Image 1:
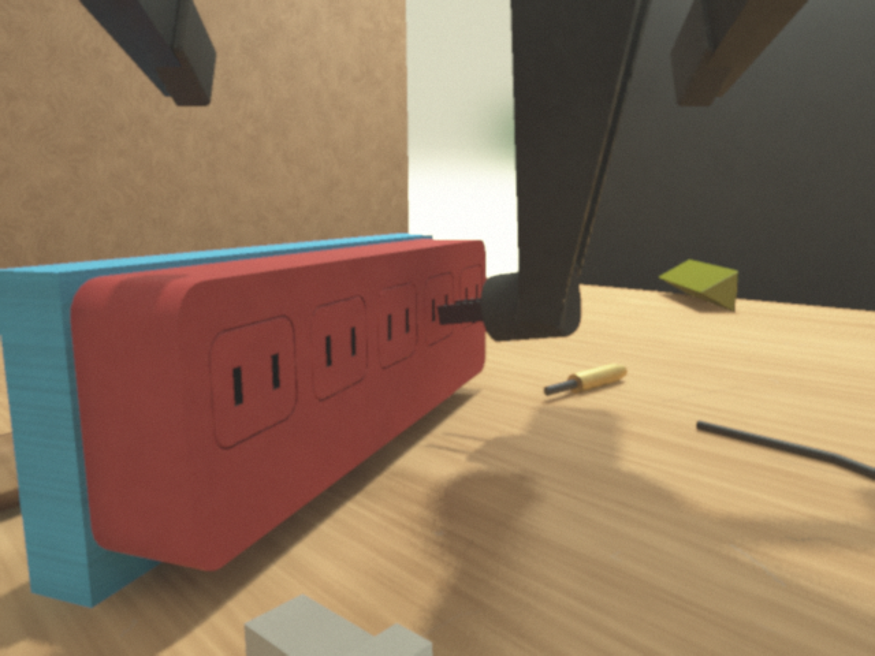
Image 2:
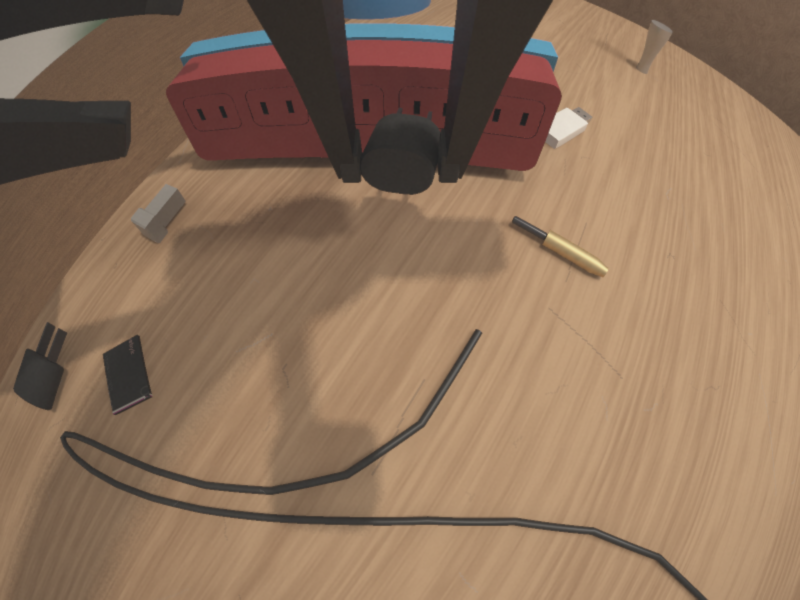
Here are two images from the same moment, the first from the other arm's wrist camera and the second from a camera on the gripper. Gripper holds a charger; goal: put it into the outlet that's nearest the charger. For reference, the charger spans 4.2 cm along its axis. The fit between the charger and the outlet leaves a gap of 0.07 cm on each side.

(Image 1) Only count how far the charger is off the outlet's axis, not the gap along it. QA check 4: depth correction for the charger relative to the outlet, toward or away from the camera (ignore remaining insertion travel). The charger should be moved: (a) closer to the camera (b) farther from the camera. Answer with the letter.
b

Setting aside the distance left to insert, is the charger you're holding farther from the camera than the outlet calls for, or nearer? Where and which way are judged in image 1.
Nearer

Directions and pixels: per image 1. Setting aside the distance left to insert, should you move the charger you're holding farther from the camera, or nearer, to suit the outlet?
Farther

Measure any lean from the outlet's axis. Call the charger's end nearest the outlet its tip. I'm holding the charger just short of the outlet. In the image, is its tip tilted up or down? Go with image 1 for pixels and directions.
Down

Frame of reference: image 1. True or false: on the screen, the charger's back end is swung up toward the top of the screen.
True

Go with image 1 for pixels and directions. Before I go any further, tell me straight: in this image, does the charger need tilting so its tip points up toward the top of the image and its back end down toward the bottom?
Yes

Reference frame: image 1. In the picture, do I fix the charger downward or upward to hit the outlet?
Fix it upward in the picture.

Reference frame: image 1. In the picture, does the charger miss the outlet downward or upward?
It misses downward in the picture.

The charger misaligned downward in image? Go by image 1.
Yes

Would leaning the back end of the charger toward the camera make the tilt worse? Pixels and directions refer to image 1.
Yes

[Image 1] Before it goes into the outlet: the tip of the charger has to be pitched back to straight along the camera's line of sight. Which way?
Toward the lens

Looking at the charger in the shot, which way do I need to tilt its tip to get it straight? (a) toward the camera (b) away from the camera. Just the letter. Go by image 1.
a
